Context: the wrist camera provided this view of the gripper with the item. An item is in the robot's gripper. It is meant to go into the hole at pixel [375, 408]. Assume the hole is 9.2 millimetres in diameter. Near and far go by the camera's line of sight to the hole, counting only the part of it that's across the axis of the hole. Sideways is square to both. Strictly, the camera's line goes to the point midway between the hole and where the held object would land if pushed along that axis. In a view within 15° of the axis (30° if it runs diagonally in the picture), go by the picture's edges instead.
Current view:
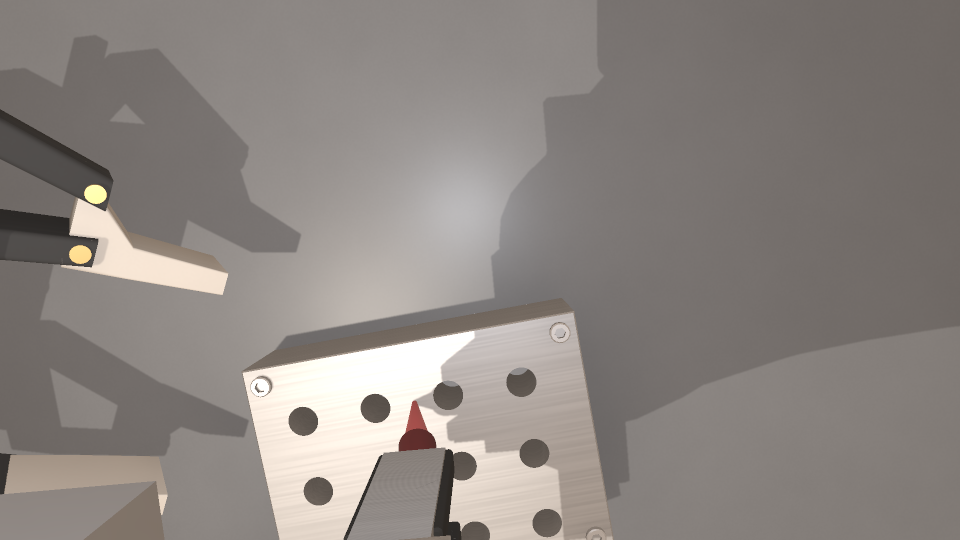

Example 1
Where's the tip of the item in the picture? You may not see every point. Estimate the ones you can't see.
[414, 402]

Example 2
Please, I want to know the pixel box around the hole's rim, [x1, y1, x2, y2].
[360, 393, 390, 422]

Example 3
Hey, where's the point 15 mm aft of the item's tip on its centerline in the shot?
[416, 424]

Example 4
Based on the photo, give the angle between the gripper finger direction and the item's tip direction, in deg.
11

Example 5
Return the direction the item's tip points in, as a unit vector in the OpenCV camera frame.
[-0.12, -0.21, 0.97]

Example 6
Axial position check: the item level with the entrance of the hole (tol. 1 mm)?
Yes

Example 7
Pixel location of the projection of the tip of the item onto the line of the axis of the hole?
[375, 408]

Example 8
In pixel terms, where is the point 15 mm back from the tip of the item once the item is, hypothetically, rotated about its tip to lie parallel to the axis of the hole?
[408, 418]

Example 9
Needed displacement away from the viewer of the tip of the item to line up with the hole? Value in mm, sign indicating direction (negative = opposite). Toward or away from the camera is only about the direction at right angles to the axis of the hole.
6.8

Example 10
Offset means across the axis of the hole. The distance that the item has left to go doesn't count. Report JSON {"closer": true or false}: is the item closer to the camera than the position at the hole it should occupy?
{"closer": true}

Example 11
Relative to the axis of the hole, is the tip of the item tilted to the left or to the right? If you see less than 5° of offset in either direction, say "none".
Left

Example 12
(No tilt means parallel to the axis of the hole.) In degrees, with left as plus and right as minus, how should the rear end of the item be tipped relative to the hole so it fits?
+10°

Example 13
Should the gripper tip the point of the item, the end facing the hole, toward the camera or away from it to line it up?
Away from it

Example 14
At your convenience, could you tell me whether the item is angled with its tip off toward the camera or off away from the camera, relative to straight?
Toward
